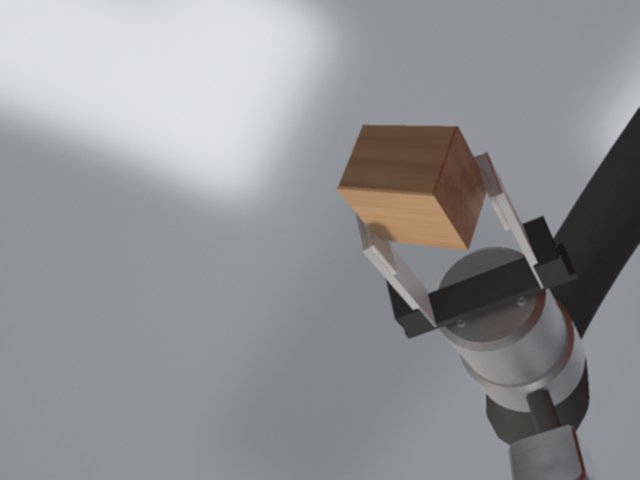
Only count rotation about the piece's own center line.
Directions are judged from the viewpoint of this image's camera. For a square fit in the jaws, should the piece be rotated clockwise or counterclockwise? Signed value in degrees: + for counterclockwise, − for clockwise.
32

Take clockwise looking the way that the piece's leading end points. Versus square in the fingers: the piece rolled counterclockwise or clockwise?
counterclockwise

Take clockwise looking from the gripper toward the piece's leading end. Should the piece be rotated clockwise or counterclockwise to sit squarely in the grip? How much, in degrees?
clockwise, 32 degrees

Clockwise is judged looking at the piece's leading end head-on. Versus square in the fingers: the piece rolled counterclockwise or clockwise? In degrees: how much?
clockwise, 32 degrees
